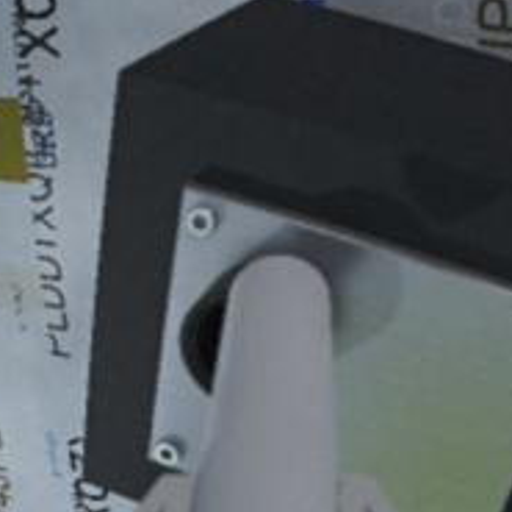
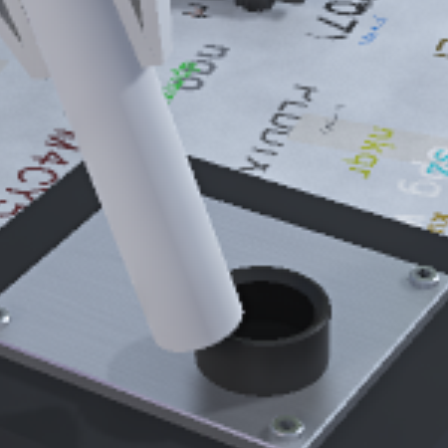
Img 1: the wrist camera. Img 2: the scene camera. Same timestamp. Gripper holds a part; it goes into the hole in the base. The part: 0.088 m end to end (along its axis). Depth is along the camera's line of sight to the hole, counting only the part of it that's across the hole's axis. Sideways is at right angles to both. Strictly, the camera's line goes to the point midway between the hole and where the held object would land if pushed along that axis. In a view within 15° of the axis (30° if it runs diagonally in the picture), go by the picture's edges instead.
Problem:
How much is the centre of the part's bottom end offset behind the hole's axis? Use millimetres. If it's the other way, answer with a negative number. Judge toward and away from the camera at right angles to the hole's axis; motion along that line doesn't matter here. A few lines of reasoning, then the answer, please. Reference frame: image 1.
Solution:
Image 1: leading end at [279, 302], hole at [243, 355]
Image 2: leading end at [197, 322], hole at [262, 303]
Let g be the gap along the axis, d the offset away from image 1's camera, and s the offset to the right in image 1
s ≈ -0.1 mm
In image 1 it looks -12.2 mm out along the axis: 0.59 g + 0.8 d = -12.2
In image 2 it looks -13.2 mm across the axis (right is positive): 0.76 d - 0.65 s = -13.2
Solving: g = 3.0 mm, d = -17.5 mm
So: -17.5

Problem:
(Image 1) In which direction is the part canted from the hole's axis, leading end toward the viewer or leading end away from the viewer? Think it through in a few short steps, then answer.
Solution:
Leading end at [279, 302]
50 mm back along its center line: [270, 440]
If it were straight, that would be at [176, 450]
The difference has a component of 52.6 px toward the viewer
At about 5.06 px/mm, that's 52.6 / 5.06 = 10.4 mm
Its tail end leans asin(10.4 / 50) = 12° that way, so its leading end points away from the viewer
So: away
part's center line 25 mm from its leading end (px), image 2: [160, 223]
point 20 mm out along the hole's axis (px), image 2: [263, 224]
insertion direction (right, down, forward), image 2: [0.05, 0.85, 0.52]
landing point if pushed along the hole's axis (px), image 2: [198, 334]
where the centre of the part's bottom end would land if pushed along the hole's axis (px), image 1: [284, 295]

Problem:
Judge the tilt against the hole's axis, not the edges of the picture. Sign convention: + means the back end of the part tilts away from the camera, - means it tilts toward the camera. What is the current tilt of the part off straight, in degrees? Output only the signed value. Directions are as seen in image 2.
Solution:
+2

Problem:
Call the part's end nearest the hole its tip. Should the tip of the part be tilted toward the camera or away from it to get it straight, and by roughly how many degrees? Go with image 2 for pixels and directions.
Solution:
Away from the camera, 2°
